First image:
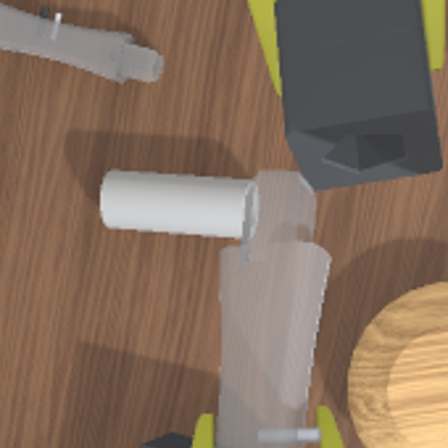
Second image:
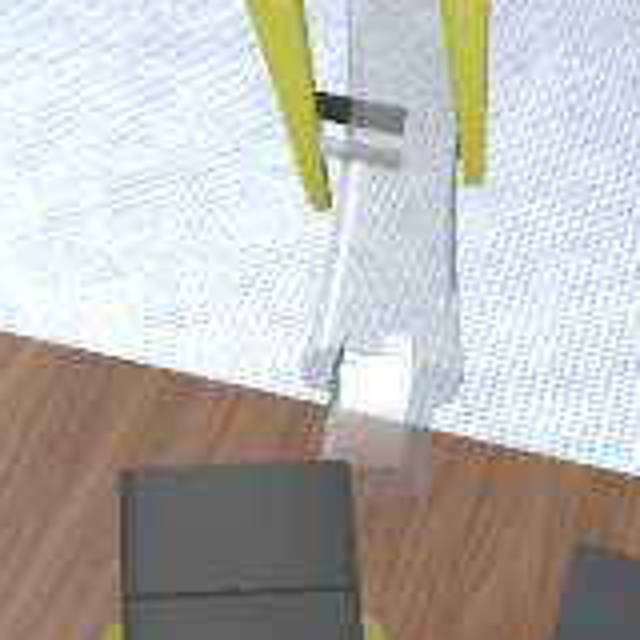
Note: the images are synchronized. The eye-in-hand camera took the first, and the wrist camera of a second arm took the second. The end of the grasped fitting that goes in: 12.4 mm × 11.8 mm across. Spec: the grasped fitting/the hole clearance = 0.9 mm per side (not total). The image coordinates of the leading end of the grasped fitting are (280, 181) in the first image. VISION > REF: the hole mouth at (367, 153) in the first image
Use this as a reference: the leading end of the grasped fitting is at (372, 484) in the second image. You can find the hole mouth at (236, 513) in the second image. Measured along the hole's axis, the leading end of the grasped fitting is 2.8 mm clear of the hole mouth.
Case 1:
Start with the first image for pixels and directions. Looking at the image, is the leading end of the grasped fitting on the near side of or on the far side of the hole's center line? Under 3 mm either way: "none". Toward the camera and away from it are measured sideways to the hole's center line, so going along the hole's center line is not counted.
none
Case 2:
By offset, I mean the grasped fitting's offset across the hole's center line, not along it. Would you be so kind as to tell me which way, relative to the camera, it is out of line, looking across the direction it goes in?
Away from the camera
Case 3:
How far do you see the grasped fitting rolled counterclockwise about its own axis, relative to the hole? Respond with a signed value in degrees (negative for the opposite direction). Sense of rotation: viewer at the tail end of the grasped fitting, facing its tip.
10
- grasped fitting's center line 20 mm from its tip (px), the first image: (271, 291)
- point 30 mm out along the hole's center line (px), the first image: (385, 319)
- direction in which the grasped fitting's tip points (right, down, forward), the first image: [0.07, -0.97, 0.25]
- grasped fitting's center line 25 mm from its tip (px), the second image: (388, 296)
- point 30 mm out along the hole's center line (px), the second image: (226, 290)
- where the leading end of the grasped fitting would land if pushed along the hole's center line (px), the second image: (373, 506)
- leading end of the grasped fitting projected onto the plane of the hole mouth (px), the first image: (279, 166)
